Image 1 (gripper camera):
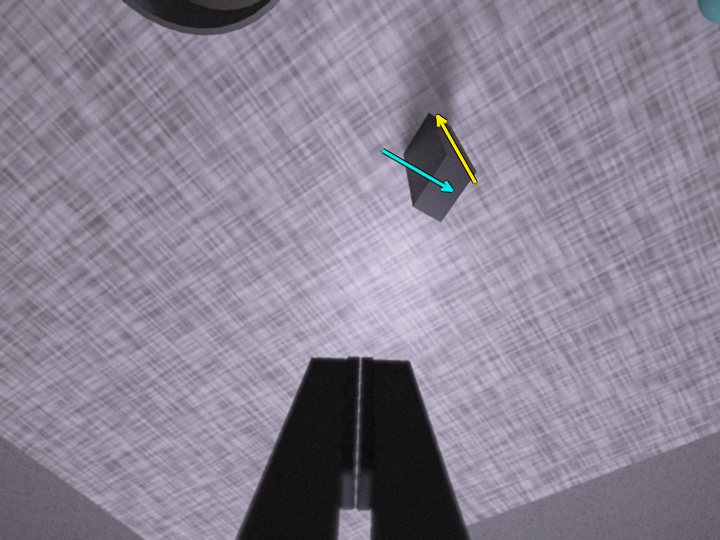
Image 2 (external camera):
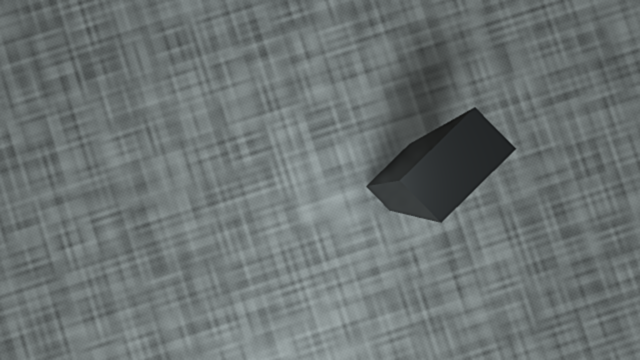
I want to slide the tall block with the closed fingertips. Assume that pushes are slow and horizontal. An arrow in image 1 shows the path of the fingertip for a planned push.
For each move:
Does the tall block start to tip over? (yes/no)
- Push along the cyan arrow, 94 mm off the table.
yes
